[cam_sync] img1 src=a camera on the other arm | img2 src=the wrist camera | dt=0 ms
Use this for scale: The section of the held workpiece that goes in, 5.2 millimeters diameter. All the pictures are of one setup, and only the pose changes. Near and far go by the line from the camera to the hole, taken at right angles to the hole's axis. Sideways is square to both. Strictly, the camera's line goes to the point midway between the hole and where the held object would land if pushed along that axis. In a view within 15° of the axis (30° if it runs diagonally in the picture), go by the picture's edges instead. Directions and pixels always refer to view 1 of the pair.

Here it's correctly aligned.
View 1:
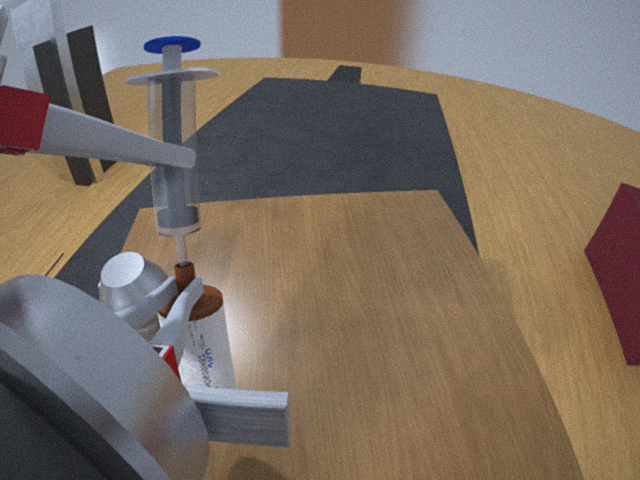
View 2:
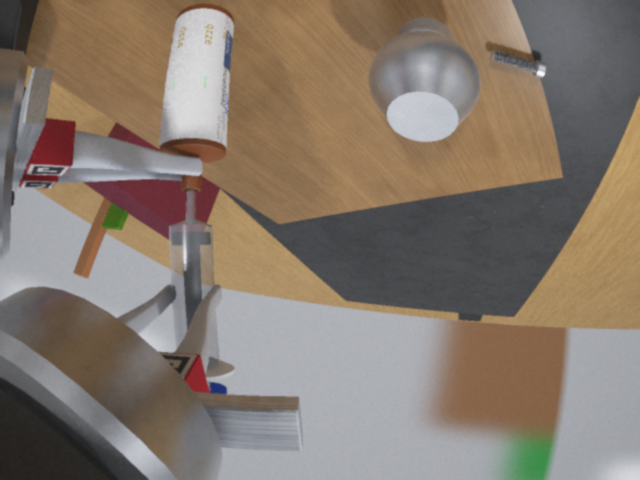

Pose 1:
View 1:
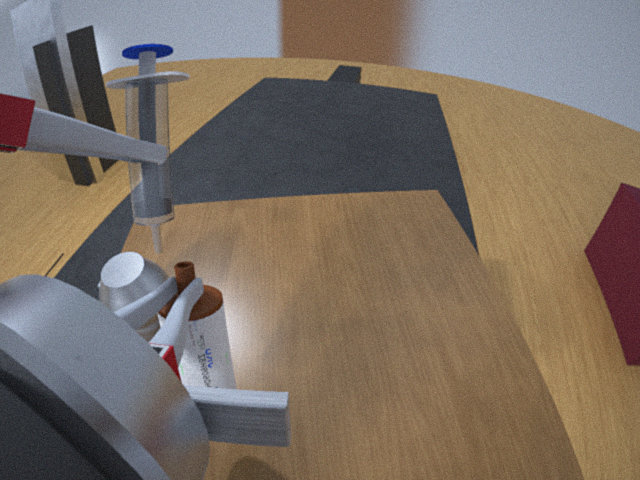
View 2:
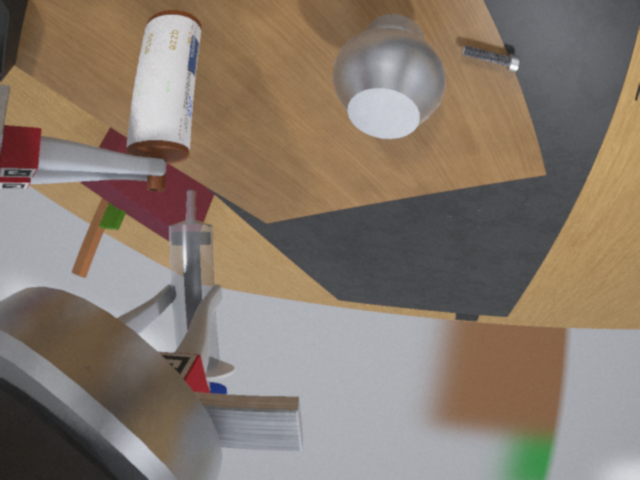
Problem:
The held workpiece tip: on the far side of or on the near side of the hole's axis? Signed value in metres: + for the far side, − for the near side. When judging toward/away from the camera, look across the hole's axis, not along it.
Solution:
0.018

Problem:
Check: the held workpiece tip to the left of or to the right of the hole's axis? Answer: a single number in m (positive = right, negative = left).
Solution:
-0.012

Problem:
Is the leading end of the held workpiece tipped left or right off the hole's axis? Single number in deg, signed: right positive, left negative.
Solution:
0

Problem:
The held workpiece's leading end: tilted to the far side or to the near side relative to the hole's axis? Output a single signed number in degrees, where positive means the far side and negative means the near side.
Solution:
0

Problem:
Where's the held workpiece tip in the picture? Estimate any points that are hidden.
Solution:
(159, 252)

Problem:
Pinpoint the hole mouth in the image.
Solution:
(183, 264)

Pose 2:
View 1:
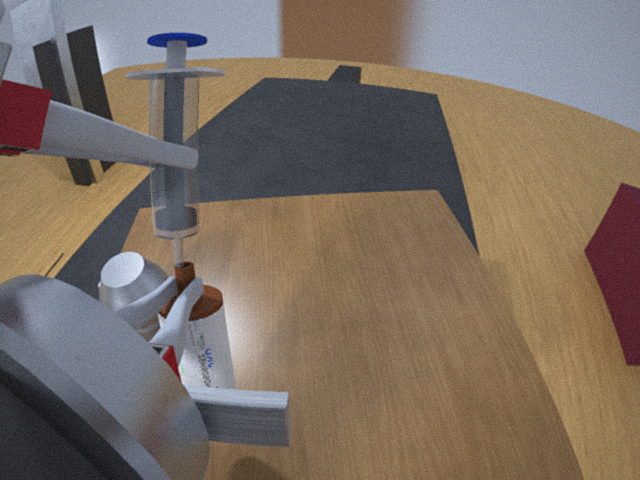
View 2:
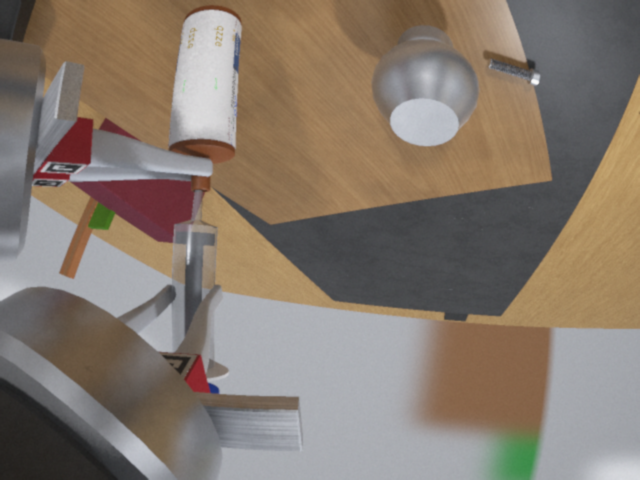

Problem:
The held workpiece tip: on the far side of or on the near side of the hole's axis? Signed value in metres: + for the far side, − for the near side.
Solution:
-0.001

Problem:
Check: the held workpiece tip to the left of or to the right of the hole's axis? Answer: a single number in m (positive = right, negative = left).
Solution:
-0.002

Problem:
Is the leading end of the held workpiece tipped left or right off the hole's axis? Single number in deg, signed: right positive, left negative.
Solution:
-2

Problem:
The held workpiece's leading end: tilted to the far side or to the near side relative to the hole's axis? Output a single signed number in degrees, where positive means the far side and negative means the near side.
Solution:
4

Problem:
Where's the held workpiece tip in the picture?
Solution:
(180, 265)

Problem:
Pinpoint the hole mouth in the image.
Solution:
(183, 264)
